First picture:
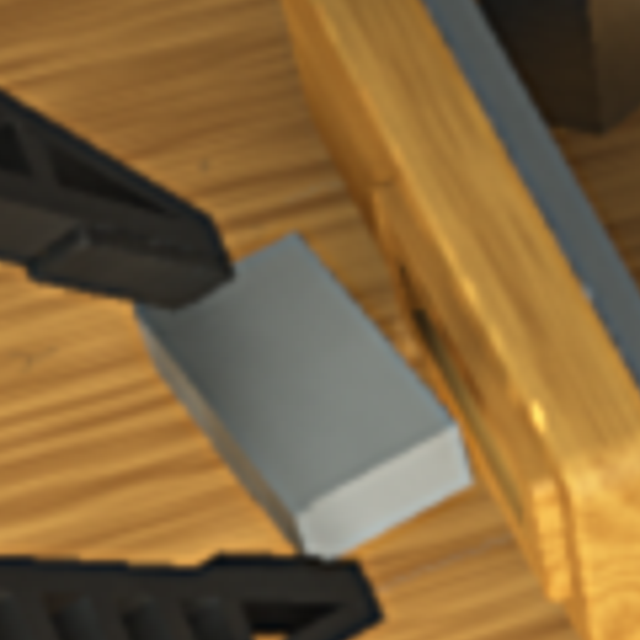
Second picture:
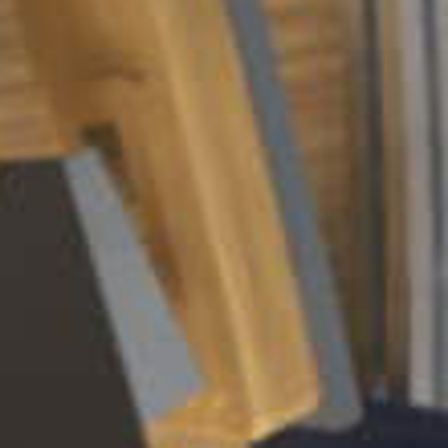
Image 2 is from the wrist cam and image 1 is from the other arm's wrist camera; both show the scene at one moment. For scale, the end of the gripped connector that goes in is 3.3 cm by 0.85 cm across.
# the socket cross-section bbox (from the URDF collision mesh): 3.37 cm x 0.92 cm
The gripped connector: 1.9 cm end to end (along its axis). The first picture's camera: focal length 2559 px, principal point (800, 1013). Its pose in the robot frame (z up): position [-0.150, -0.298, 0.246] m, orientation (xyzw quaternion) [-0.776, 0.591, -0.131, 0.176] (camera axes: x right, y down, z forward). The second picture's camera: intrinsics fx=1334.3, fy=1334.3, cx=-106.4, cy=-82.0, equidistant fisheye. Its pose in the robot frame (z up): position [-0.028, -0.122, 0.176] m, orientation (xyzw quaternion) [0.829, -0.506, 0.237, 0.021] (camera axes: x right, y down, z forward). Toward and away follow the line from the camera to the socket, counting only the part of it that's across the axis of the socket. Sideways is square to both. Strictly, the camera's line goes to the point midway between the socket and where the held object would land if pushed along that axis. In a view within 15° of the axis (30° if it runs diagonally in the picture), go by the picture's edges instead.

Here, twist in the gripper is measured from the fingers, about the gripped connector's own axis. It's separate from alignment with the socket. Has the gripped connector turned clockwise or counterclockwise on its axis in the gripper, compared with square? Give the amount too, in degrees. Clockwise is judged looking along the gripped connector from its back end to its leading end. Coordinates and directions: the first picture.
counterclockwise, 27°

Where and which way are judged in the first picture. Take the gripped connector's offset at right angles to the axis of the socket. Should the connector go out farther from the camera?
Yes

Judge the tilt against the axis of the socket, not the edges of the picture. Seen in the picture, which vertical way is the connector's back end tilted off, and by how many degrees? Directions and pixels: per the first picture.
Down, 7°

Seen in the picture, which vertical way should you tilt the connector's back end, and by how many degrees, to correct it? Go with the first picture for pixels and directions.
Up, 7°

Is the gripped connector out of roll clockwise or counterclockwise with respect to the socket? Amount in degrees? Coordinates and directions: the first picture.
counterclockwise, 5°

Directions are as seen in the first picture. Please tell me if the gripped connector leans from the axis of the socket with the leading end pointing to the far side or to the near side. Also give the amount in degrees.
far side, 6°

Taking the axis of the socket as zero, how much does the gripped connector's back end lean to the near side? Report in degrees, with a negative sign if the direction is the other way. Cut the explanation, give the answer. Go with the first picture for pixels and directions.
6

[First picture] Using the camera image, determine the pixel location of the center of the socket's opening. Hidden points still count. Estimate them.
(461, 395)

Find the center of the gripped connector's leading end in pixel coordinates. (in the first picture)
(384, 354)

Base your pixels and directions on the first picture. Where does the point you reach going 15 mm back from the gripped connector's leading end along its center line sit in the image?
(255, 422)

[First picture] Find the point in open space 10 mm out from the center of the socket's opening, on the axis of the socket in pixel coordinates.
(373, 428)

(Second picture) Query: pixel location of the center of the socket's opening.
(128, 246)

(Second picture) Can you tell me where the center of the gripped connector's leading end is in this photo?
(134, 269)

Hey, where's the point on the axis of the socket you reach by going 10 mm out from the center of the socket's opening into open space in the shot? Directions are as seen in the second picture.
(66, 270)

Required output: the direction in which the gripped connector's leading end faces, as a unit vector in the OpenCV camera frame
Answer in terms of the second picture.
[0.82, -0.34, 0.46]

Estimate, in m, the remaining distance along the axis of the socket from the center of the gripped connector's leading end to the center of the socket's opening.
0.0072 m

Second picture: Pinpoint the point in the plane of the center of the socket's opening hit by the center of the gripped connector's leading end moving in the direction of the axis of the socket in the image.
(179, 251)

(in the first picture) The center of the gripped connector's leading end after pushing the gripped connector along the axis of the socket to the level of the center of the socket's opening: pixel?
(450, 330)
